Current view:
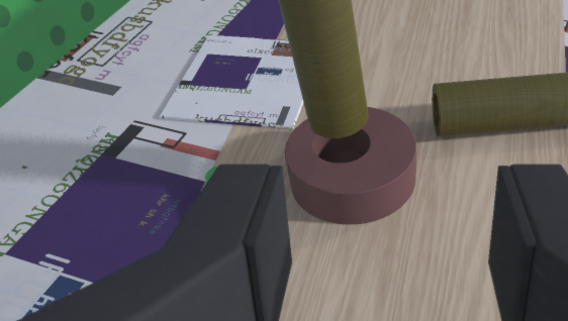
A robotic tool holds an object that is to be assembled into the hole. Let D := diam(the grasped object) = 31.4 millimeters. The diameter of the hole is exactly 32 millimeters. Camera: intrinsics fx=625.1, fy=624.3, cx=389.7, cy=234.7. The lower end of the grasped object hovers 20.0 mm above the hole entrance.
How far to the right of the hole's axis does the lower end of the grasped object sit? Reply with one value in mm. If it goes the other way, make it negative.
0

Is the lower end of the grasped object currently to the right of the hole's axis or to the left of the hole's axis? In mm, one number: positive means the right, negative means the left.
0
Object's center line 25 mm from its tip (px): [330, 78]
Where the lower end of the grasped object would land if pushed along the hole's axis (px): [341, 146]
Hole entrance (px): [341, 143]
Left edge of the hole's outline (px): [312, 146]

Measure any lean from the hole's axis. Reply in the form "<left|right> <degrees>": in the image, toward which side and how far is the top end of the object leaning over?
left 4.0
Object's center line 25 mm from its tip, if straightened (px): [334, 77]
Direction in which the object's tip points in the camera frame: [0.09, 0.62, 0.78]

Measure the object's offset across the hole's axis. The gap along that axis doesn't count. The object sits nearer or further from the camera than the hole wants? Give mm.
Nearer, 3 mm.

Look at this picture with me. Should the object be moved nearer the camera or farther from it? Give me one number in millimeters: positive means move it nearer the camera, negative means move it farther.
-3 mm
